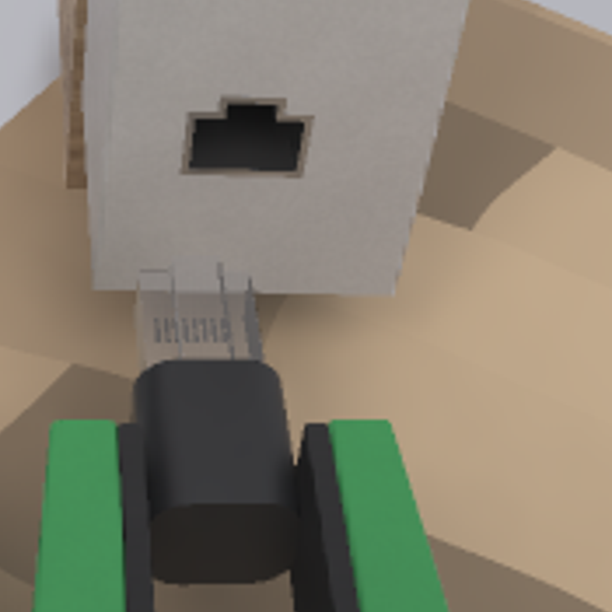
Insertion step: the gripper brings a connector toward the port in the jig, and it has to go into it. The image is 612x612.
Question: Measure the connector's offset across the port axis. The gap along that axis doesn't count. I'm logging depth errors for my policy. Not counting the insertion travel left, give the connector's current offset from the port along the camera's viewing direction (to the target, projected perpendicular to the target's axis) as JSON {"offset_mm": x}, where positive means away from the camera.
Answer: {"offset_mm": 3.9}
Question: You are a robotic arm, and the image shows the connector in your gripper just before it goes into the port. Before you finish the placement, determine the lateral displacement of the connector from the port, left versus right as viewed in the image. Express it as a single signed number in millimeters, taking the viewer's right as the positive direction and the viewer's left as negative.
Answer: -8.2 mm
